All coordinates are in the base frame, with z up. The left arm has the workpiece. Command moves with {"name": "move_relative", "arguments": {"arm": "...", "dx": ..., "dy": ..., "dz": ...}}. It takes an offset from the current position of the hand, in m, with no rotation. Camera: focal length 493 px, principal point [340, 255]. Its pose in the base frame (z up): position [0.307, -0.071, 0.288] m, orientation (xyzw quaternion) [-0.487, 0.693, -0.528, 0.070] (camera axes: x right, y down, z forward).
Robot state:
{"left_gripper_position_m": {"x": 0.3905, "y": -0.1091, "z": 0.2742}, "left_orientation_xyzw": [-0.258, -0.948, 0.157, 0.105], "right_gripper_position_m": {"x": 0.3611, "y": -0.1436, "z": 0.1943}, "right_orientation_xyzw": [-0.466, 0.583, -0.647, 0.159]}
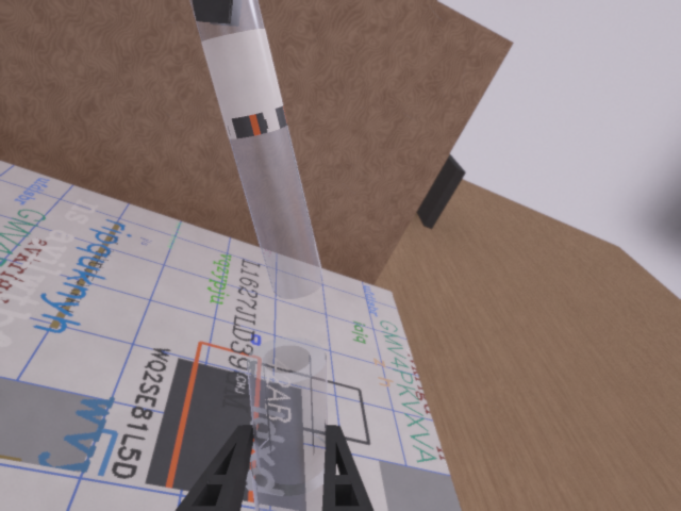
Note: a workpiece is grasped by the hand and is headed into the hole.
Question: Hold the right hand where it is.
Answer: {"name": "move_relative", "arguments": {"arm": "right", "dx": 0.0000, "dy": 0.0000, "dz": 0.0000}}
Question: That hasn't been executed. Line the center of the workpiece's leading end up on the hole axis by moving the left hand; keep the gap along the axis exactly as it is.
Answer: {"name": "move_relative", "arguments": {"arm": "left", "dx": 0.0076, "dy": -0.0008, "dz": -0.0024}}
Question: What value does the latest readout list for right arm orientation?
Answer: [-0.466, 0.583, -0.647, 0.159]
